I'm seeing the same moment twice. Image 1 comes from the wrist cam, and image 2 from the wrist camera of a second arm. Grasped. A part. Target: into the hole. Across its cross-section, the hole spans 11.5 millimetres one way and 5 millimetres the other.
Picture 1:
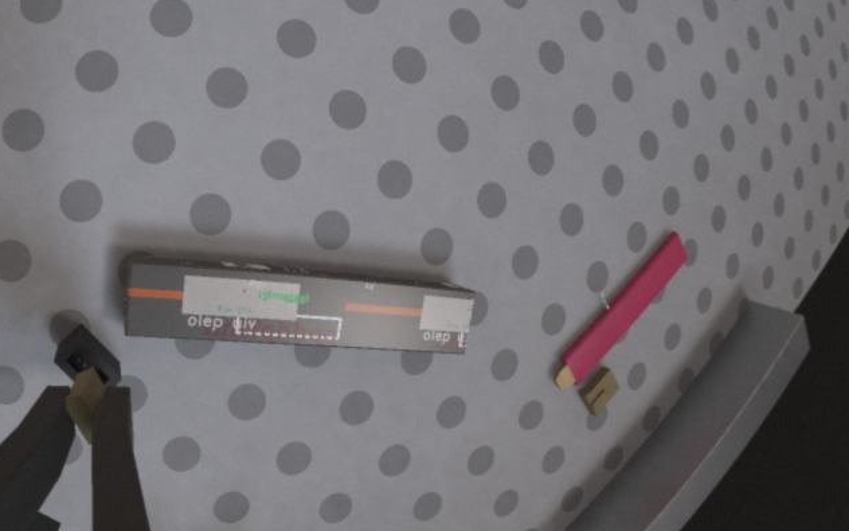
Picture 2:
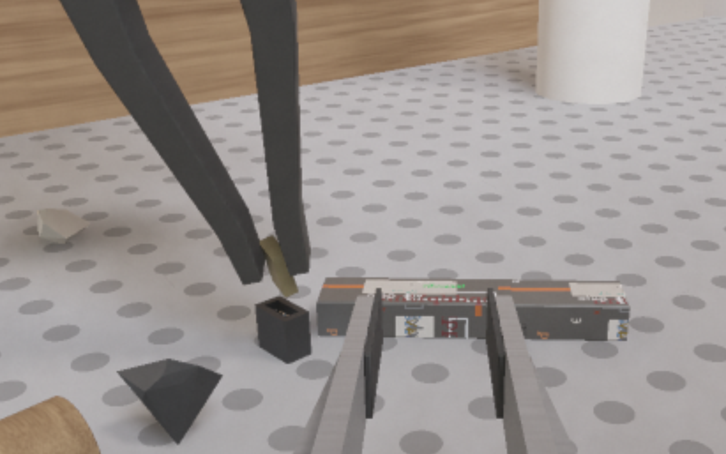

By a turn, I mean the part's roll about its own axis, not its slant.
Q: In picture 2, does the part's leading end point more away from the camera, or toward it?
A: Away
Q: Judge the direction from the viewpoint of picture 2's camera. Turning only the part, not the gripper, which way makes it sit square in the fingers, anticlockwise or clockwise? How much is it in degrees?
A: Clockwise, 25°
